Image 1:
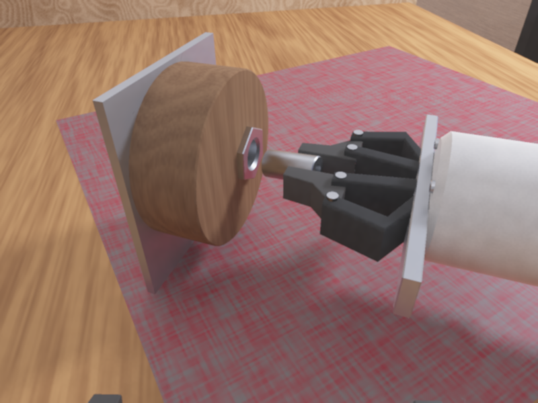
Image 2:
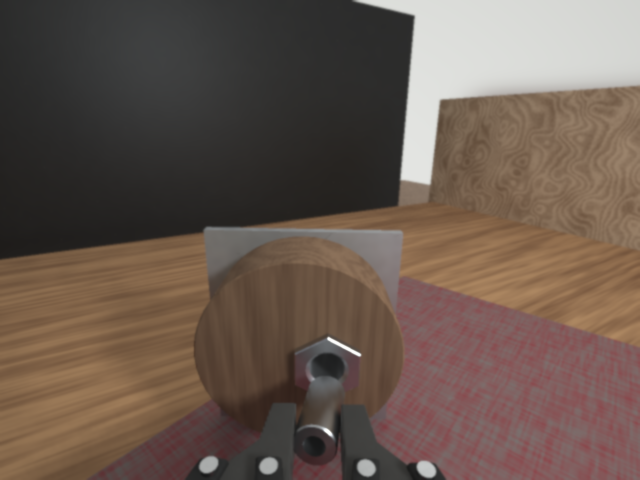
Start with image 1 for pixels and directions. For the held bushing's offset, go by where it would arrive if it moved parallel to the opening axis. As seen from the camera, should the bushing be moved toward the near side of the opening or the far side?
near
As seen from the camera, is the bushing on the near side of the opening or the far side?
far
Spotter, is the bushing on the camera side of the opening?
No
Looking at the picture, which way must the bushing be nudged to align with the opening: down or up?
Up
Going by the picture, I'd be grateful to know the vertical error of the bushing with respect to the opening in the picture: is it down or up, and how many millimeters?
Down, 3.1 mm
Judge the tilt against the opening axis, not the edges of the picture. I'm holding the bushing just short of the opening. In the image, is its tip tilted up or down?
Down
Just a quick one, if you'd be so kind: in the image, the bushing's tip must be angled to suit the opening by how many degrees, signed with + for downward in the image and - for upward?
-2°
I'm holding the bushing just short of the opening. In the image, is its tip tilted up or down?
Down
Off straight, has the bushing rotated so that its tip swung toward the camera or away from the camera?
Away from the camera
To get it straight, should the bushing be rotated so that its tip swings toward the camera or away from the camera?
Toward the camera
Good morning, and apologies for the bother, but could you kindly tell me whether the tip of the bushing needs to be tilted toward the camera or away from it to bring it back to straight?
Toward
